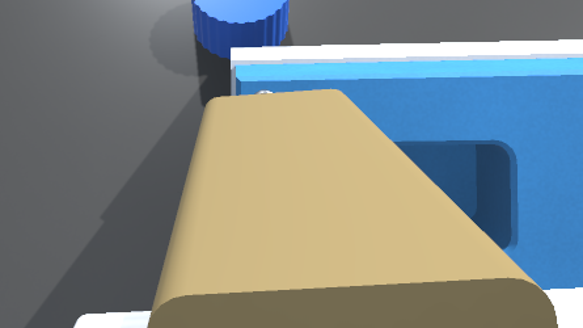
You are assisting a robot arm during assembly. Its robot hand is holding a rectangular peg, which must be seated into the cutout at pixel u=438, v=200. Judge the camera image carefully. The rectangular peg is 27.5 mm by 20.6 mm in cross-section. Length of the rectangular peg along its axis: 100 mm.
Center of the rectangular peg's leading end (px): (278, 146)
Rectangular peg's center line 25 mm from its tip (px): (286, 177)
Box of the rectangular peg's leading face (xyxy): [202, 87, 355, 204]
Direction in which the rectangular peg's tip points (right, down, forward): [0.07, -0.04, 1.00]
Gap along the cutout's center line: 6 mm
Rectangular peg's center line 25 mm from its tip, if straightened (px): (287, 175)
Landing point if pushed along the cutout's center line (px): (276, 140)
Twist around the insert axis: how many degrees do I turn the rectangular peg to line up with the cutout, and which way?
3°, clockwise
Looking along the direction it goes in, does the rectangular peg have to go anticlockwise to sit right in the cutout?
No
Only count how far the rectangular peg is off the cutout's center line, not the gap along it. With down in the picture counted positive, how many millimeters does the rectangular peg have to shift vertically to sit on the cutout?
11 mm
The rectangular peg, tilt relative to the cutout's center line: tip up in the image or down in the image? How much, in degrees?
1° up
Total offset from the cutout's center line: 34 mm
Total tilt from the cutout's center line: 1°
